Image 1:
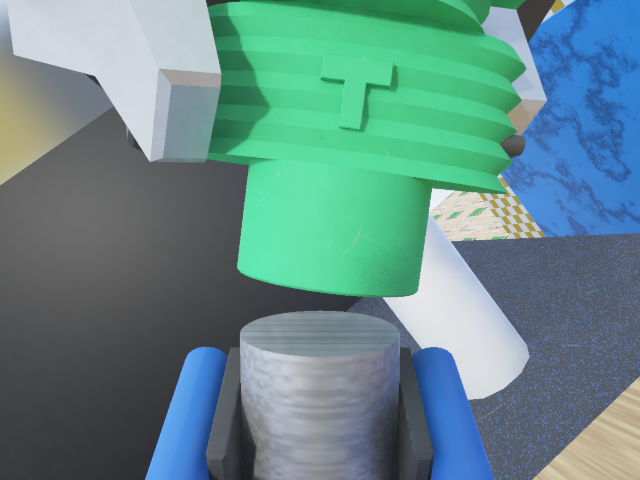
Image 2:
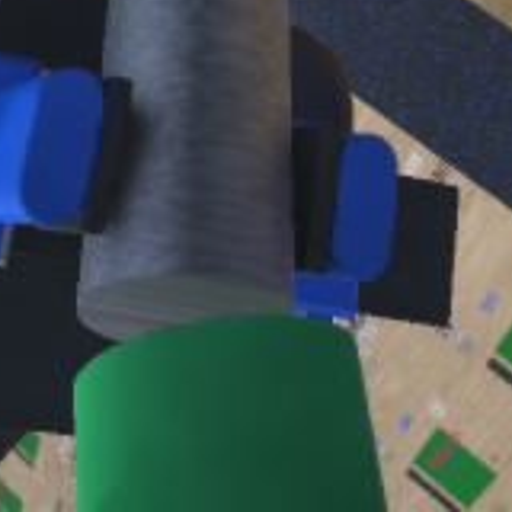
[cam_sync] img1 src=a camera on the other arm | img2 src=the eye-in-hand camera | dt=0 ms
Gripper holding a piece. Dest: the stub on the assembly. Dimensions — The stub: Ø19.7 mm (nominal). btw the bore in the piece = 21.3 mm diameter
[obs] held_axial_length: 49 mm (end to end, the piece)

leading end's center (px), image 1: [327, 279]
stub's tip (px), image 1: [319, 330]
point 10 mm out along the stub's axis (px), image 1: [319, 250]
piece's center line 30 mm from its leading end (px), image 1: [356, 50]
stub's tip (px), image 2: [186, 314]
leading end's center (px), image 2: [217, 365]
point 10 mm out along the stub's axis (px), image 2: [181, 440]
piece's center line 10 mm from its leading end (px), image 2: [231, 504]
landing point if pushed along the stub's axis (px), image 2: [218, 297]
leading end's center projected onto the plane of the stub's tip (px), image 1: [327, 319]
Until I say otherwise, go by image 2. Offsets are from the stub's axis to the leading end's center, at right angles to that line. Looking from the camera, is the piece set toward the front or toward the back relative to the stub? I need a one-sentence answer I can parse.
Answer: It is set toward the front.
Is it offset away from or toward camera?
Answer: Toward
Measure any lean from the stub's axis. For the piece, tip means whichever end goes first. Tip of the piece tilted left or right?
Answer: Left
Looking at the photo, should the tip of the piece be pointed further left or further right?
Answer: It should be pointed further right.
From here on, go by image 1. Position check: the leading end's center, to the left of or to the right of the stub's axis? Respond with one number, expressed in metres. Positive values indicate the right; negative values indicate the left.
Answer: 0.0009
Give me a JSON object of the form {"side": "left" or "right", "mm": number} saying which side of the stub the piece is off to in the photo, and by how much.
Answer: {"side": "right", "mm": 0.9}
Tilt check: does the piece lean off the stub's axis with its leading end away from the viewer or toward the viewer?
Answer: toward
